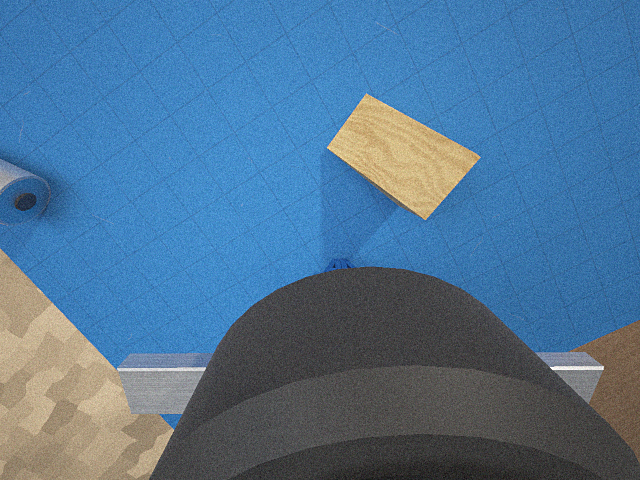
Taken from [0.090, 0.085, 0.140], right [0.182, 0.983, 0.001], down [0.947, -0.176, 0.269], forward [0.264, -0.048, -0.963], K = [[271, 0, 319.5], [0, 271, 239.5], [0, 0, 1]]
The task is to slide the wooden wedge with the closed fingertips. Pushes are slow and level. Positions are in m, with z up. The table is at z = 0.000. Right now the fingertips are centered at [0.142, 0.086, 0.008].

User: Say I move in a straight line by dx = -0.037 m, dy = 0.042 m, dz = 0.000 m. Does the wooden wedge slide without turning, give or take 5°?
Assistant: No

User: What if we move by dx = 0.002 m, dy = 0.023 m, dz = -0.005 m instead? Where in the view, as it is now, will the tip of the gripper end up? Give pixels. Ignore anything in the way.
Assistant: [380, 261]

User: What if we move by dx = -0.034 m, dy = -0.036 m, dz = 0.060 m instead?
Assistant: [209, 256]
